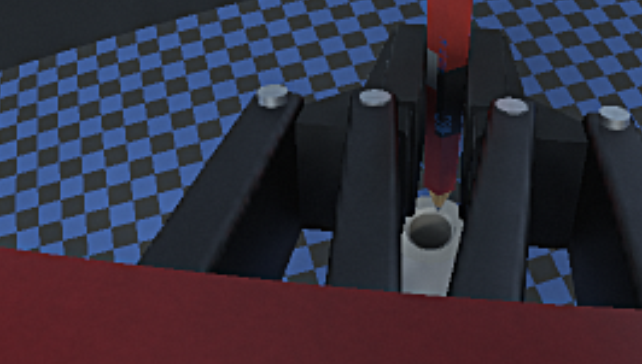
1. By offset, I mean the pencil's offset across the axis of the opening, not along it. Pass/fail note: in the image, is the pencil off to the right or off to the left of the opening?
Off to the right
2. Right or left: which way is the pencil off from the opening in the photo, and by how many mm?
Right, 1.7 mm
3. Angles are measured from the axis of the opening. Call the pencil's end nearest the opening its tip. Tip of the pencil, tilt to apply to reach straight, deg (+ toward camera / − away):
6°
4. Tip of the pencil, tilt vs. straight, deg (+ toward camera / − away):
-6°
